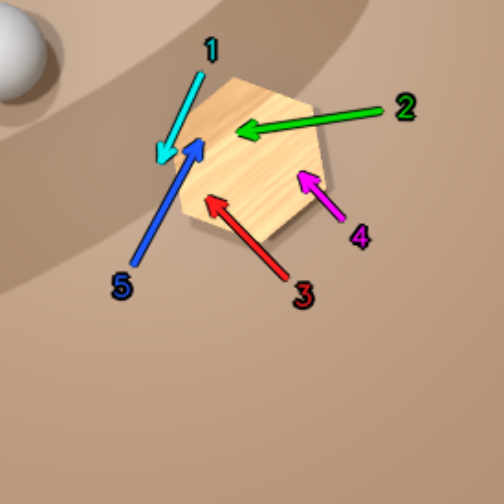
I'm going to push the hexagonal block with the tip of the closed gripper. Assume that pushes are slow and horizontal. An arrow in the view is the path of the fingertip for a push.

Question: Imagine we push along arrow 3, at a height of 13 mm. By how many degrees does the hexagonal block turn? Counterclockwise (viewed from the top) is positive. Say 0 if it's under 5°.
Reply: -28
